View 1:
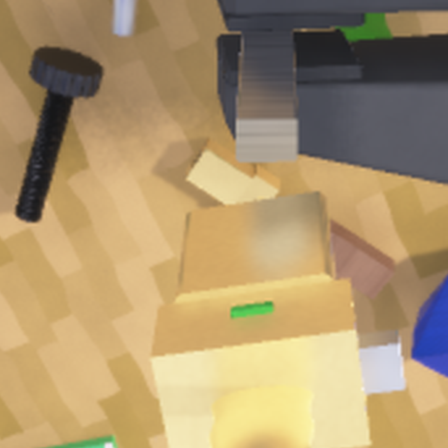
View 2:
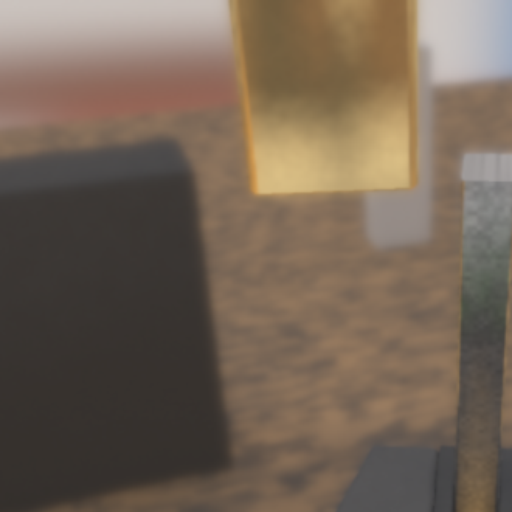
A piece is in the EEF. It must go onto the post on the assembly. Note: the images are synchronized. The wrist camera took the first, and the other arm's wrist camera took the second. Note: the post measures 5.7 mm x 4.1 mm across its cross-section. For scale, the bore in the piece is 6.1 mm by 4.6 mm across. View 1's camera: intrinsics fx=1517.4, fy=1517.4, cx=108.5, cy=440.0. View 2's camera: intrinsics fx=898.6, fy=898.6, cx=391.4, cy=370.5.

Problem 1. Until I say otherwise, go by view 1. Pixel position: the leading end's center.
(263, 257)
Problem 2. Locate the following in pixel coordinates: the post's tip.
(266, 140)
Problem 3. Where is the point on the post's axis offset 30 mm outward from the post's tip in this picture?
(265, 272)
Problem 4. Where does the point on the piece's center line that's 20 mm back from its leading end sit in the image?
(262, 350)
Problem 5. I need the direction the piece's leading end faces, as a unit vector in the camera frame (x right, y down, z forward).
[0.09, -0.50, 0.86]
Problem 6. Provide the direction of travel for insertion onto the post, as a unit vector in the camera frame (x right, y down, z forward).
[0.09, -0.50, 0.86]
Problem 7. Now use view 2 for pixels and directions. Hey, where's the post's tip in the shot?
(490, 166)
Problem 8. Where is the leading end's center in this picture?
(334, 160)
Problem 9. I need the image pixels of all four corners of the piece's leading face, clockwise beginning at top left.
(262, 133), (407, 128), (420, 192), (248, 198)
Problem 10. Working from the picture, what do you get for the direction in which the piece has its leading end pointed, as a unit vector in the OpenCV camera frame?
[0.02, 0.83, 0.55]
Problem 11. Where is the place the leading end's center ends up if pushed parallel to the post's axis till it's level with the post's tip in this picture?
(334, 162)
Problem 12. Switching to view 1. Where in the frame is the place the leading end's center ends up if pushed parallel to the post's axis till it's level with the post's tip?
(263, 256)
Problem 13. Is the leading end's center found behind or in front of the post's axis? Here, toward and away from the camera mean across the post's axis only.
behind
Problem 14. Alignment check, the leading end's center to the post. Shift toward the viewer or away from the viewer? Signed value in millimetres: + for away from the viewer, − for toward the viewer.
-11.6
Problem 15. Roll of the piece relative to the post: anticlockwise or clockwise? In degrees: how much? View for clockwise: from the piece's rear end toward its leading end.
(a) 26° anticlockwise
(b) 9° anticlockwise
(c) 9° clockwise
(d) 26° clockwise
b
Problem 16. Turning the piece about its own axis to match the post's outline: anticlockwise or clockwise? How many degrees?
9° clockwise
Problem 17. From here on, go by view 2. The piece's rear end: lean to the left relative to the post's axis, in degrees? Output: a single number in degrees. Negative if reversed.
0
